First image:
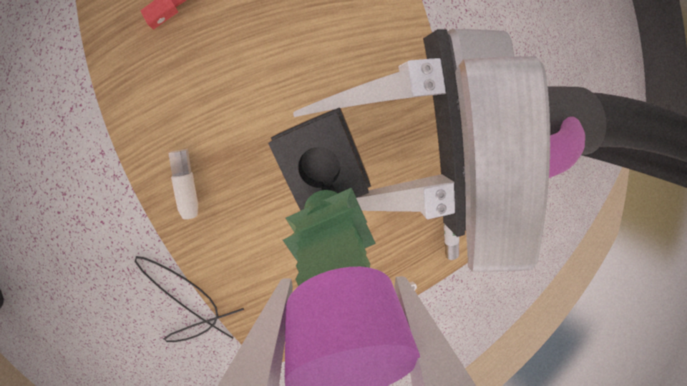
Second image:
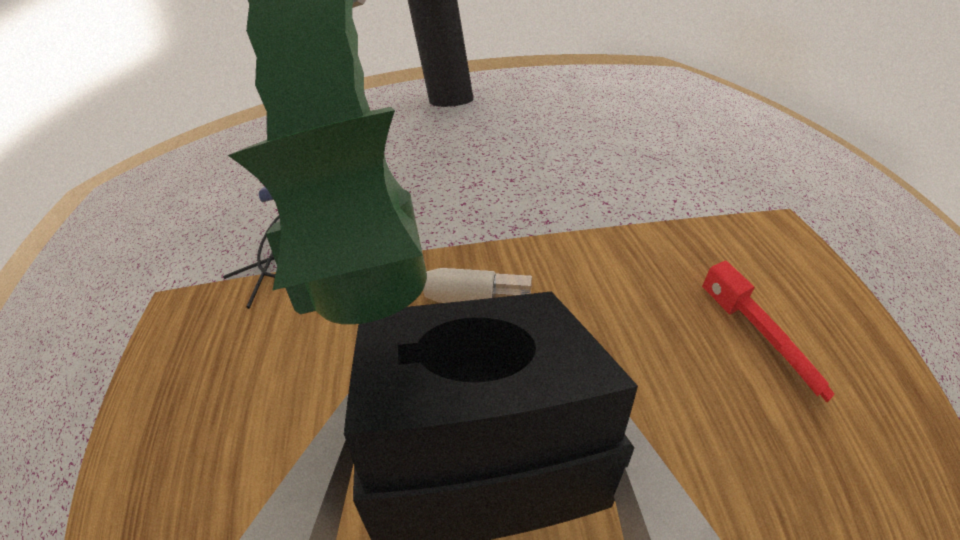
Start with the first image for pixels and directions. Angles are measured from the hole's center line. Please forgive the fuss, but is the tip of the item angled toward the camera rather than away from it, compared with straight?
Yes
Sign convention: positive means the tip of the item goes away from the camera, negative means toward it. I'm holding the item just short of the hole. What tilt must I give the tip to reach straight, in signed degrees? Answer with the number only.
2.7
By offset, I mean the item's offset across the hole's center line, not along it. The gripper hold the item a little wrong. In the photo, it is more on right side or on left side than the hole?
Right side
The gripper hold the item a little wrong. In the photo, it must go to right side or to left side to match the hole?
Left side
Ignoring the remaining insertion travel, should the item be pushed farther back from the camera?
No.
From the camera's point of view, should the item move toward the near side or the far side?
Toward the near side.
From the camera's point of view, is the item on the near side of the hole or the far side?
The far side.
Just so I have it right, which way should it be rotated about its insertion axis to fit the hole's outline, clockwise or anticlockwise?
Clockwise
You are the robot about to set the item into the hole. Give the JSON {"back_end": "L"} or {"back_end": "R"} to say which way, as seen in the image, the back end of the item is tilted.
{"back_end": "R"}
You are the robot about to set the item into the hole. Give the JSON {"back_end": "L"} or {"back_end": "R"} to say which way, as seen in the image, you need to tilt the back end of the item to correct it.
{"back_end": "L"}
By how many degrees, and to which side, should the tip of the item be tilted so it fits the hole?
8.7° to the right
